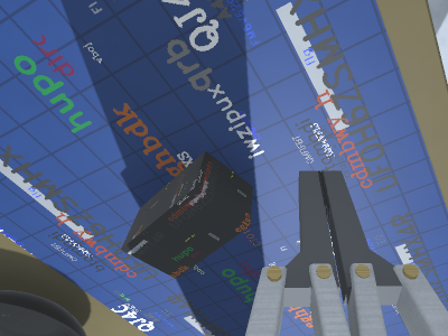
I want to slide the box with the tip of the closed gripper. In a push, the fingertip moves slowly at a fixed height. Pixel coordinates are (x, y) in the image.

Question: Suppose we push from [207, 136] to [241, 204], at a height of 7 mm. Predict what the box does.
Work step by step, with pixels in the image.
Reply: In the image, it goes mostly down.
The center of mass is at [190, 216]. Projected to the push's height, it's at [193, 203].
The push's line passes right of the center of mass.
Pushing down, right of the center of mass, turns it clockwise.
Answer: It slides, and turns clockwise by about 40° (seen from above).
